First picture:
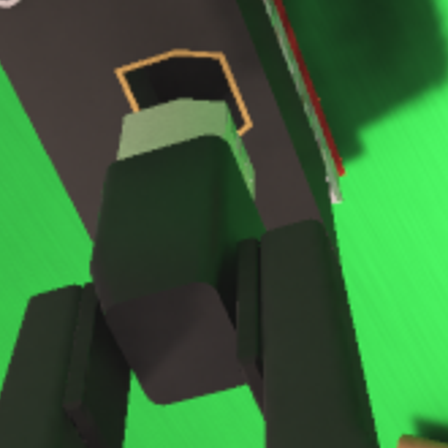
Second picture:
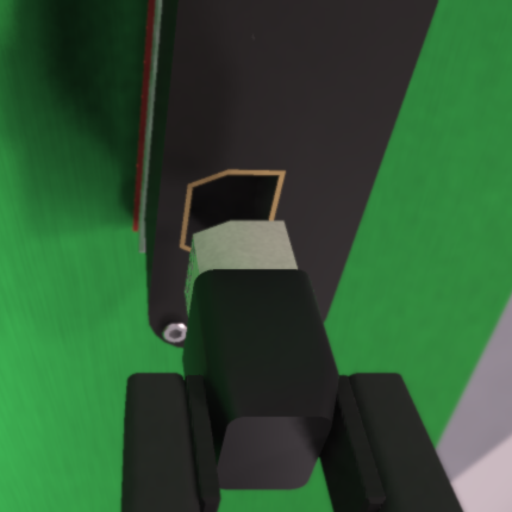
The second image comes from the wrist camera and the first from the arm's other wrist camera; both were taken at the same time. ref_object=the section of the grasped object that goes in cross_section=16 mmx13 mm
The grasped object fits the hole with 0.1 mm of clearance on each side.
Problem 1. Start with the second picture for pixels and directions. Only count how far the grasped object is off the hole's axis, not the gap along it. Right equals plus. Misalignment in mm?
-0.8 mm

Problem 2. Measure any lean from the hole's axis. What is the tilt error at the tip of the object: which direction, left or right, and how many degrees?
Left, 1.9°
